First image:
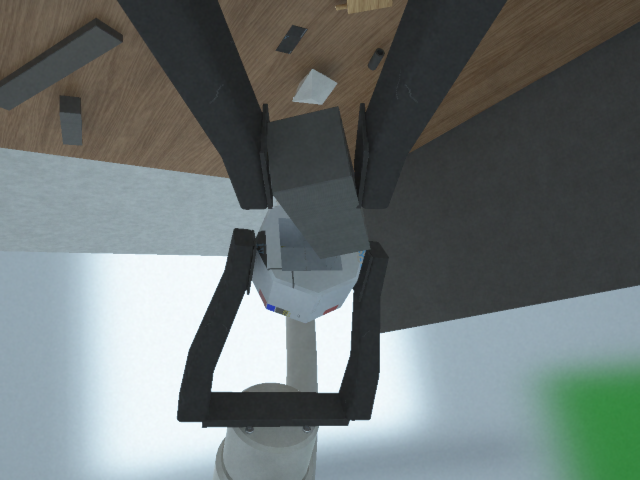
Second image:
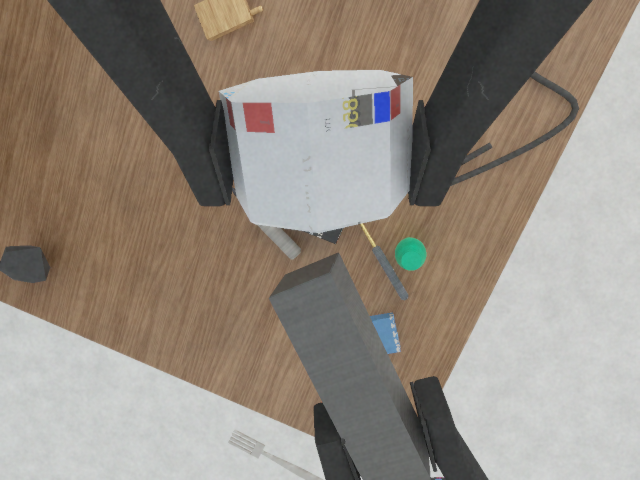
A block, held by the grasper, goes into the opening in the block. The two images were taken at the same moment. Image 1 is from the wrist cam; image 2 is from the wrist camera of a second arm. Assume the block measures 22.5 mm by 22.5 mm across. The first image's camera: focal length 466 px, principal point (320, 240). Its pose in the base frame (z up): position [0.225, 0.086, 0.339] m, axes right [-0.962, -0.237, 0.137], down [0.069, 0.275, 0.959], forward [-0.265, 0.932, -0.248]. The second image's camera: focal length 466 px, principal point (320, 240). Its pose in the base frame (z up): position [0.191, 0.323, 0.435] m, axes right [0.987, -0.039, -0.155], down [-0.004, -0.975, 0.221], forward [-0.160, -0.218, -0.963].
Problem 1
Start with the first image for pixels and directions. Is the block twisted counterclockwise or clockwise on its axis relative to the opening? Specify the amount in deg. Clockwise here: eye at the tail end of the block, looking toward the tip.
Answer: 3 deg counterclockwise

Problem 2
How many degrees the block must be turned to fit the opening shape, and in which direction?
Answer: 3° clockwise

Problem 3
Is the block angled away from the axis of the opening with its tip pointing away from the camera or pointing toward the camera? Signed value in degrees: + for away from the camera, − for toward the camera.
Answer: 22

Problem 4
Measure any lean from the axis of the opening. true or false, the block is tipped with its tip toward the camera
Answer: false

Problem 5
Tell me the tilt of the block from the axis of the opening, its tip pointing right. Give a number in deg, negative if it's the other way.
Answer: 14

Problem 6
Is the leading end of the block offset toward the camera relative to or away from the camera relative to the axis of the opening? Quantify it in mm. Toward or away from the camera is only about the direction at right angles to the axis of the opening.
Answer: 2.7 mm toward

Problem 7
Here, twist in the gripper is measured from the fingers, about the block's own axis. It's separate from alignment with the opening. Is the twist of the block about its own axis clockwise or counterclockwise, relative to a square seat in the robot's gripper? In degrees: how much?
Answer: 8 deg counterclockwise
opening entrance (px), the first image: (309, 243)
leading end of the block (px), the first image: (341, 230)
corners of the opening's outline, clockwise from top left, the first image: (278, 218), (335, 219), (342, 270), (282, 270)
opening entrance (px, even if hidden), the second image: (327, 197)
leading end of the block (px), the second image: (305, 273)
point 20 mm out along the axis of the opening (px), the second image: (331, 250)
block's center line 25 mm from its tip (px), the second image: (336, 335)
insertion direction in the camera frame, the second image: [-0.08, -0.89, -0.45]
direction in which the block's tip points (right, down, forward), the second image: [-0.43, -0.89, -0.17]
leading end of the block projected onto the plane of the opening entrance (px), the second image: (298, 207)
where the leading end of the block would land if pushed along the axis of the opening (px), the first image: (329, 256)

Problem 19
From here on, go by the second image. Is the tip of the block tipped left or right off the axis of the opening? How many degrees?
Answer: 20 deg left
